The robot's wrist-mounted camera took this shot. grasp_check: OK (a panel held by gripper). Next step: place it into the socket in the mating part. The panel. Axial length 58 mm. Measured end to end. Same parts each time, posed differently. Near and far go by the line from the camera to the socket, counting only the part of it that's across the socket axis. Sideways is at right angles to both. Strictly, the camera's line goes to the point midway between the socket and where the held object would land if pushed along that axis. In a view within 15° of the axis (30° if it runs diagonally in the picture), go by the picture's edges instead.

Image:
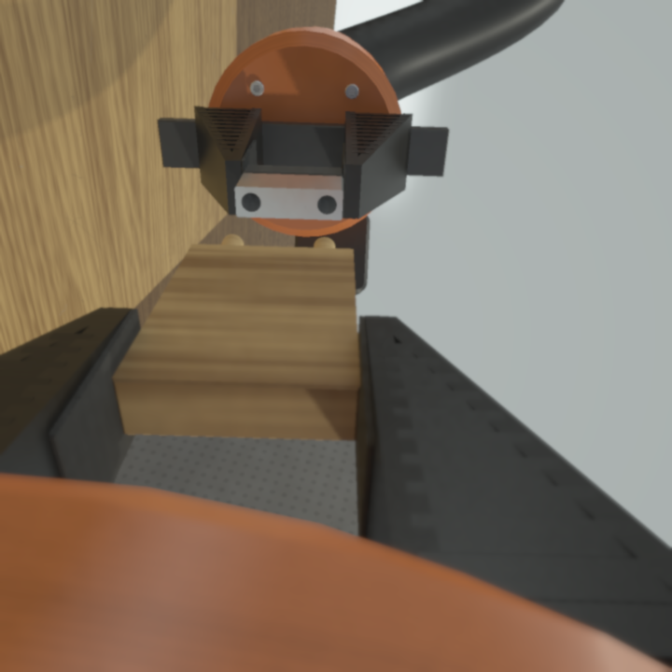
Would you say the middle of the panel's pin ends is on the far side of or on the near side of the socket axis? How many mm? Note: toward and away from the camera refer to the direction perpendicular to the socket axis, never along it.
0.0 mm
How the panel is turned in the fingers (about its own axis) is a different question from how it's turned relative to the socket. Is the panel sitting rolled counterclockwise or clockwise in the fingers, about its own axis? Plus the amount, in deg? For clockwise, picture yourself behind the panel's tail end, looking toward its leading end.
0°
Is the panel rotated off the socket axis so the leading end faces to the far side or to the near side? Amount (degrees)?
0°
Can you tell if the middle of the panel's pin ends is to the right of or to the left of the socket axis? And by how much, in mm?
0.0 mm
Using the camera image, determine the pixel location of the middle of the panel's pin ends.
[279, 244]

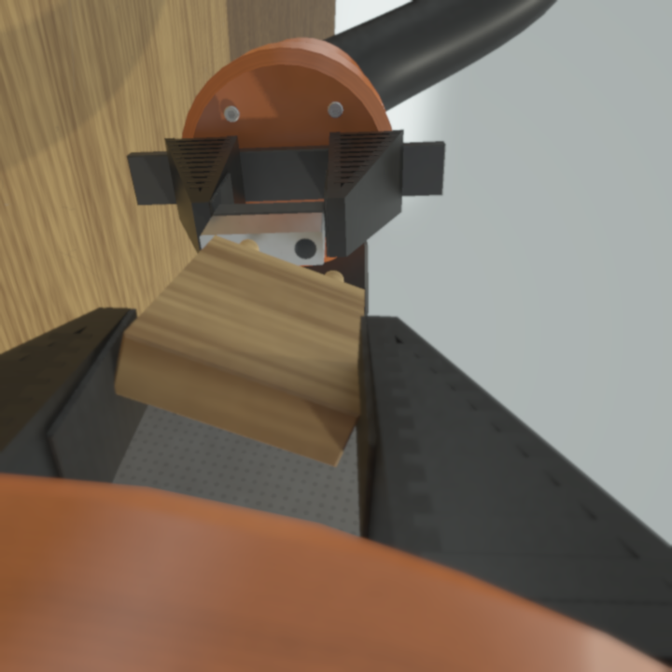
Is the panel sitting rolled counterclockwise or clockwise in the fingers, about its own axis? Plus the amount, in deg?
clockwise, 18°
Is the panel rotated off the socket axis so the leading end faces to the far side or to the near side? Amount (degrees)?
far side, 5°
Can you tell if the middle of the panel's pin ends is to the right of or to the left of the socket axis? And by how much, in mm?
right, 7.1 mm
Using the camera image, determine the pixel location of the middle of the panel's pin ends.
[291, 264]

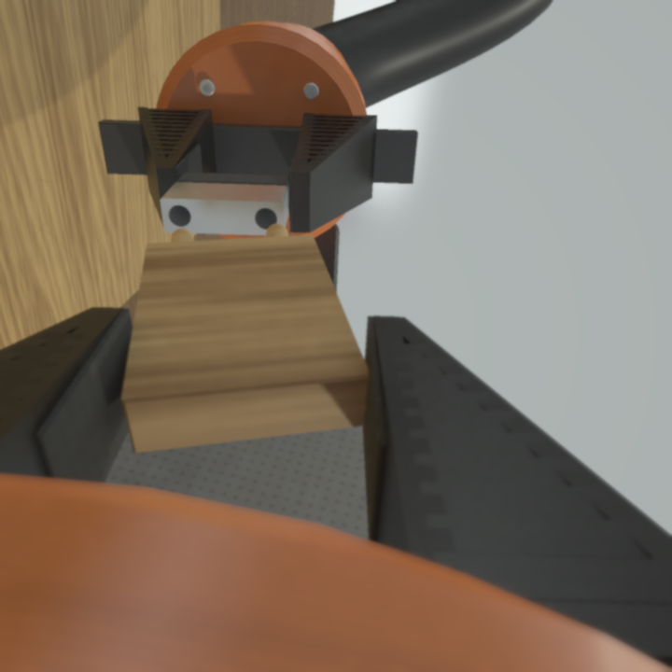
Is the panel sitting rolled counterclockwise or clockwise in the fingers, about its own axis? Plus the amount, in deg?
0°
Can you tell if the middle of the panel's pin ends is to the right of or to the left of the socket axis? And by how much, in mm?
right, 3.1 mm
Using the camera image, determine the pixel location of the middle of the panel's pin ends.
[230, 234]

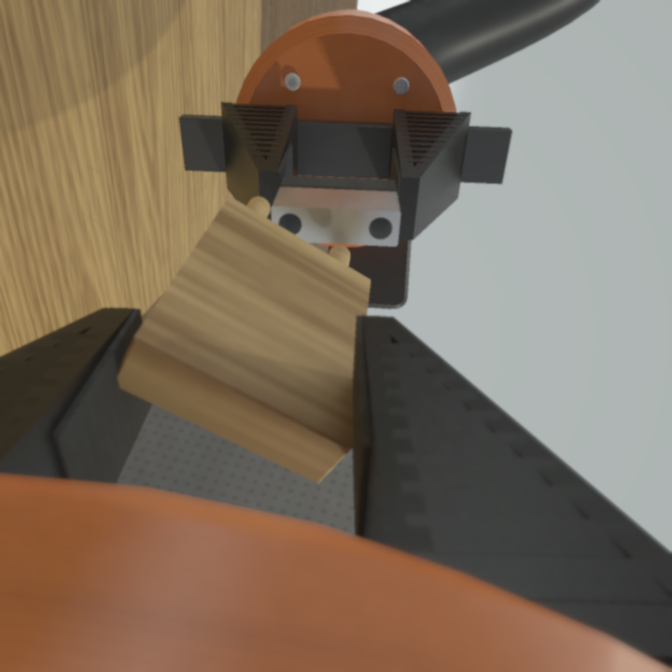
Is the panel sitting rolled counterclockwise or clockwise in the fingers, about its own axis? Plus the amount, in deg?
clockwise, 29°
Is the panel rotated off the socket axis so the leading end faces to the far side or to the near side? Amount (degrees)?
near side, 4°
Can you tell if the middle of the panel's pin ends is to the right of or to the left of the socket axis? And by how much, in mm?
left, 7.3 mm
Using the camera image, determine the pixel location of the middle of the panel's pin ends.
[300, 230]

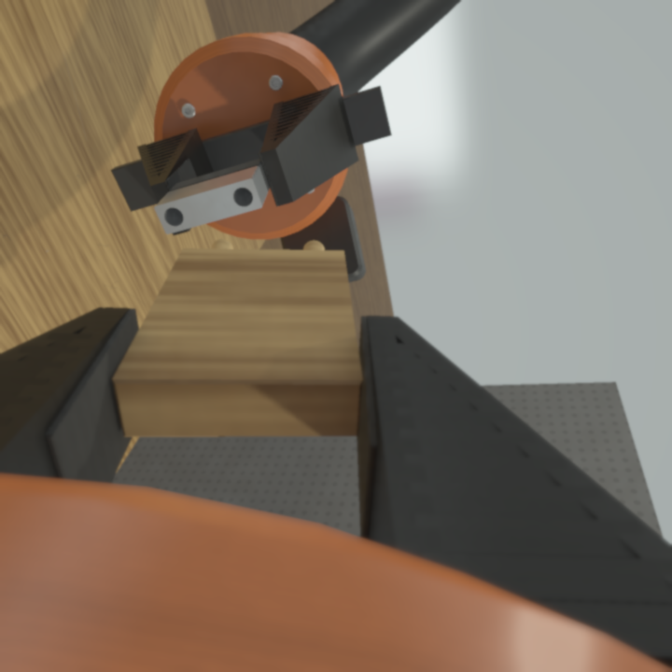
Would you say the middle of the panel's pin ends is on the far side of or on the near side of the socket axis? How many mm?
near side, 9.9 mm
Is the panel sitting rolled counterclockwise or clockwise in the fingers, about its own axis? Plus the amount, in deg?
0°
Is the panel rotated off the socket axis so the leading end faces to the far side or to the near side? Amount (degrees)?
far side, 2°
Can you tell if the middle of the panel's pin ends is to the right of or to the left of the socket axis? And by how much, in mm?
right, 17.0 mm
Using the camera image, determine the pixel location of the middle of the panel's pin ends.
[268, 248]

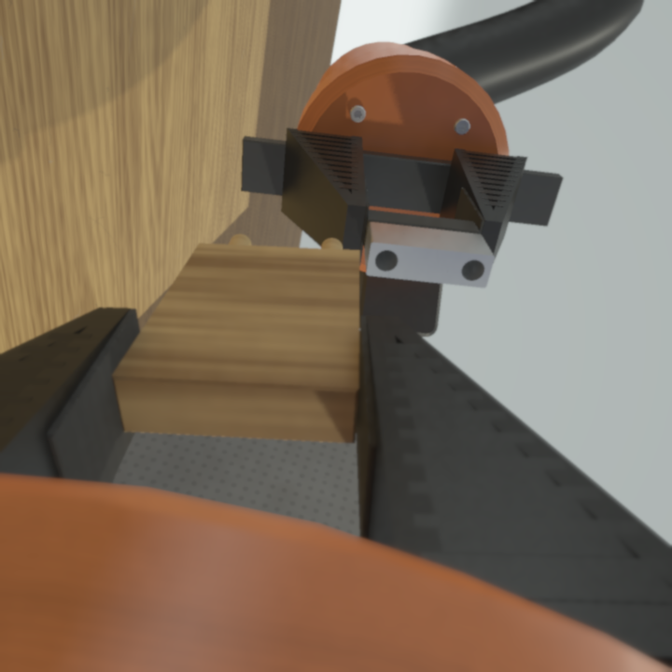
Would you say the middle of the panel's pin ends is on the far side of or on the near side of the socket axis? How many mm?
near side, 8.5 mm
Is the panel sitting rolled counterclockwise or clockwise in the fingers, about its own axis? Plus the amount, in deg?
0°
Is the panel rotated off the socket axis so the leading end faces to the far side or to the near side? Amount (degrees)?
0°
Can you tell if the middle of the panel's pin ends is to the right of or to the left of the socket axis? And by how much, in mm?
left, 31.5 mm
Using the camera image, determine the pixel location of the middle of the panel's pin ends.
[286, 245]

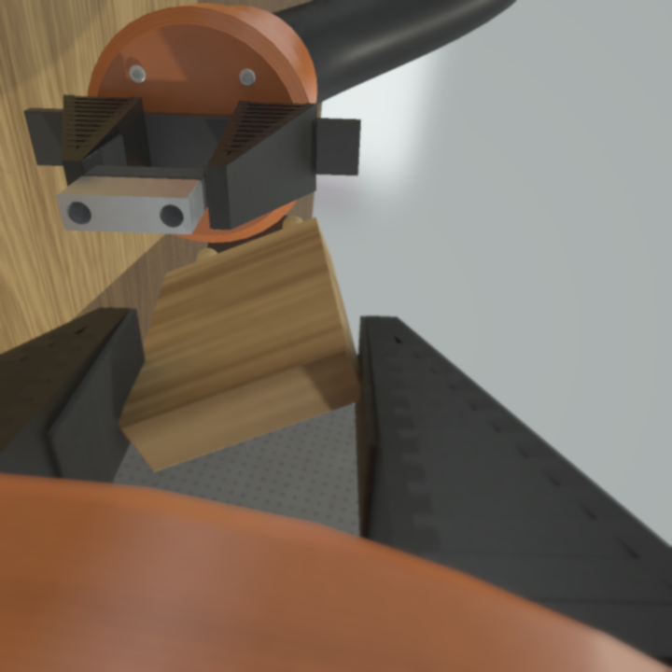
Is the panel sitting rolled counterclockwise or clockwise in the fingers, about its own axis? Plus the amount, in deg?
counterclockwise, 21°
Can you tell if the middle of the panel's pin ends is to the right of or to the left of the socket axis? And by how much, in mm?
right, 24.9 mm
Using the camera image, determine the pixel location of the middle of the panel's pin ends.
[250, 241]

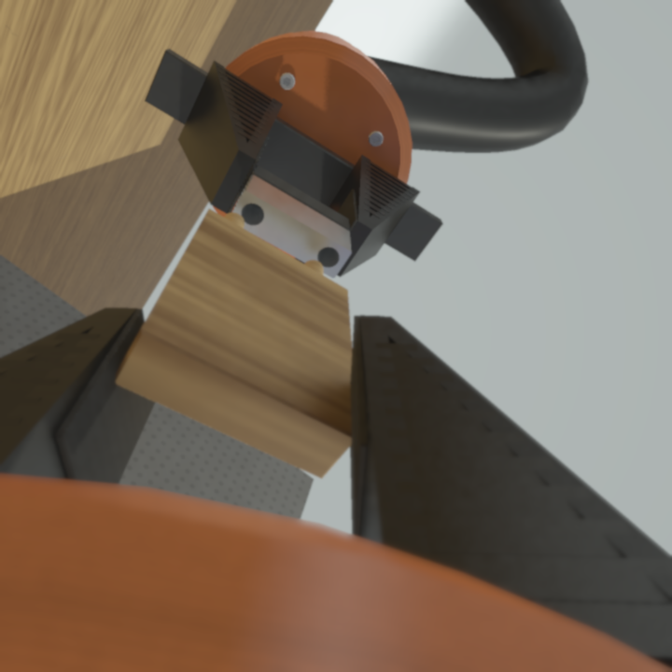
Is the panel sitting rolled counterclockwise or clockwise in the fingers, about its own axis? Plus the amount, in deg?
clockwise, 31°
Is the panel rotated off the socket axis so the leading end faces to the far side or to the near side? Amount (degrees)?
0°
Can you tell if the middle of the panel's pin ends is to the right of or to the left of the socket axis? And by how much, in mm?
left, 3.3 mm
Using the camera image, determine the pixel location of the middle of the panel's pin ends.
[274, 245]
